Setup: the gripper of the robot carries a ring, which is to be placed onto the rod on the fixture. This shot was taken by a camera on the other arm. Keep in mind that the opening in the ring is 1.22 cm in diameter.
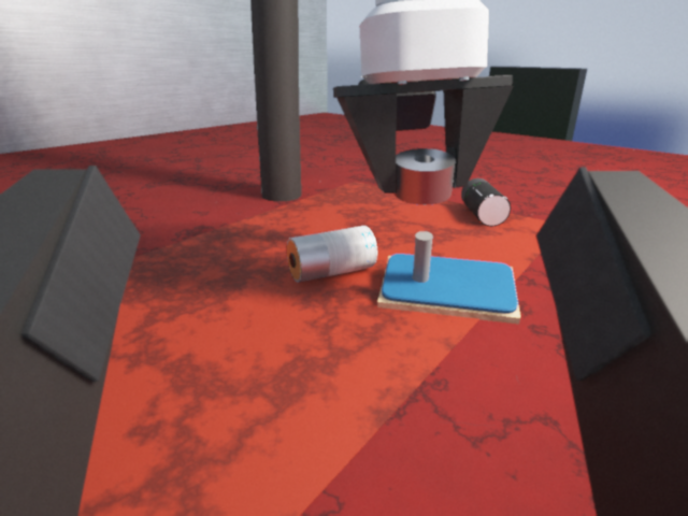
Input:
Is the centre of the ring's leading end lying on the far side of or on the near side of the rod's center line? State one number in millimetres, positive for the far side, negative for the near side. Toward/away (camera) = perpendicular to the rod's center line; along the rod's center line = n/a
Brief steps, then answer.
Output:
Leading end at (421, 192), rod at (424, 235)
Gap along the axis ≈ 29.9 mm
Pushed straight on, it lands at (418, 233)
Its miss has a component of 2.0 px to the far side
Scale that way ≈ 0.78 px/mm
Offset = 2.0 / 0.78 = 2.6 mm
So: 2.6
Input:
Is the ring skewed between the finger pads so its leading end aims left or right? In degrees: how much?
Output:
0°
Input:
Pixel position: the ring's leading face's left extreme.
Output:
(393, 190)
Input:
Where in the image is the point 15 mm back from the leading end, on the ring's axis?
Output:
(423, 169)
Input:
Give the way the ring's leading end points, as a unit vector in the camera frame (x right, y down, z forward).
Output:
[0.03, 0.83, 0.56]
